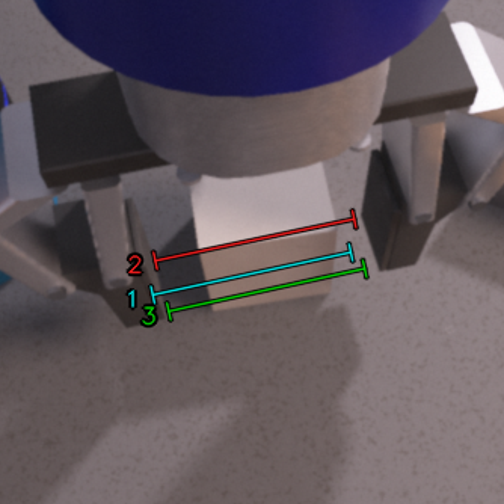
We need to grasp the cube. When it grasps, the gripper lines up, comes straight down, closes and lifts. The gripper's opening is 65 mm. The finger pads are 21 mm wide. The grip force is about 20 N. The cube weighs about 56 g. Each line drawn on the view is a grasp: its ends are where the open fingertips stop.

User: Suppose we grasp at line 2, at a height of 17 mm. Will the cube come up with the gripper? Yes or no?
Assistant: Yes
